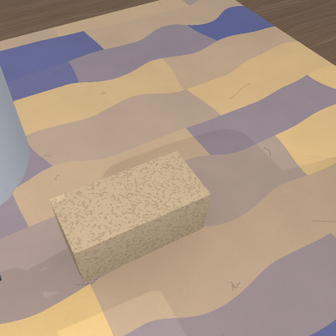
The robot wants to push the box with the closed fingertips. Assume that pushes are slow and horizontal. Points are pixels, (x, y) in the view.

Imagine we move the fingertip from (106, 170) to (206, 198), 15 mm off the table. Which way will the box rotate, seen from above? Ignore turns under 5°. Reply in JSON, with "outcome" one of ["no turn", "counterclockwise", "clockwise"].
{"outcome": "clockwise"}
